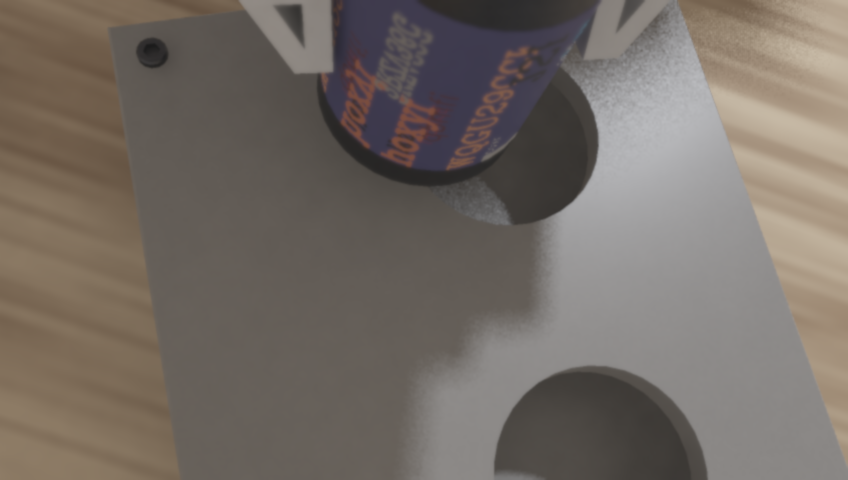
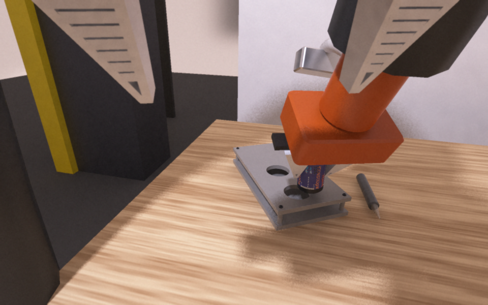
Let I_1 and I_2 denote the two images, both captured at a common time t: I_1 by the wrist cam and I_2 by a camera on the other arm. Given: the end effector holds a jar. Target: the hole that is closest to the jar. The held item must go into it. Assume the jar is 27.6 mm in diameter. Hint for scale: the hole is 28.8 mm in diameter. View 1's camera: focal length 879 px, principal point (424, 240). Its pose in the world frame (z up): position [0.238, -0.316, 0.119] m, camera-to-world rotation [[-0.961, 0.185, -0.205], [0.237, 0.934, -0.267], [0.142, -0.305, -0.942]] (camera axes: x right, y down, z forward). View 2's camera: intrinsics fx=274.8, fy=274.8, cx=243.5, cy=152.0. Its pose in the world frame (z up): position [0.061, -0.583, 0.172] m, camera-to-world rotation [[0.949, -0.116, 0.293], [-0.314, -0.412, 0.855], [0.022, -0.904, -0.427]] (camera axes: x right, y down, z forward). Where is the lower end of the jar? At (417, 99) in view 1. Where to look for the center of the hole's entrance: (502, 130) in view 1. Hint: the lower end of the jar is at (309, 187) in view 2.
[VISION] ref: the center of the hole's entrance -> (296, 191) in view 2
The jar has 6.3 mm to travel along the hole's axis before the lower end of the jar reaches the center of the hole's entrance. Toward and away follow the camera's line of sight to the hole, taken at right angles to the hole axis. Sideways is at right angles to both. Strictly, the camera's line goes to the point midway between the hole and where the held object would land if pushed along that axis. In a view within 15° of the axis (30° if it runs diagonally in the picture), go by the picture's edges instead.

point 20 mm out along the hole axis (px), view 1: (539, 62)
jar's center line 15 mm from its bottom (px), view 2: (310, 175)
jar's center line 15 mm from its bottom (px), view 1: (441, 37)
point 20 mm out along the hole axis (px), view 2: (298, 175)
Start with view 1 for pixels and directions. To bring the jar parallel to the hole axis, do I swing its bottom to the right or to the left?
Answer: right
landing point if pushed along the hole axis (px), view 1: (411, 119)
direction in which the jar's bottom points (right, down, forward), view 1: [-0.20, 0.35, 0.91]
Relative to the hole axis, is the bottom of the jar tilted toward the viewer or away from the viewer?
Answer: toward
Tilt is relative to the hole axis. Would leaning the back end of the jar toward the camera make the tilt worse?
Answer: No
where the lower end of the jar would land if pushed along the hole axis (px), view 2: (309, 192)
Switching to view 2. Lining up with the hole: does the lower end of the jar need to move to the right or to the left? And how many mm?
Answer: 12.8 mm left
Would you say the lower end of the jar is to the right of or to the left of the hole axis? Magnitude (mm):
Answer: 12.8 mm right
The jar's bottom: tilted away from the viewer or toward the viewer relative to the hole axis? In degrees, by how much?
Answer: 4° away
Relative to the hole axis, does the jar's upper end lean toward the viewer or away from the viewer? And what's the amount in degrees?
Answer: 4° toward
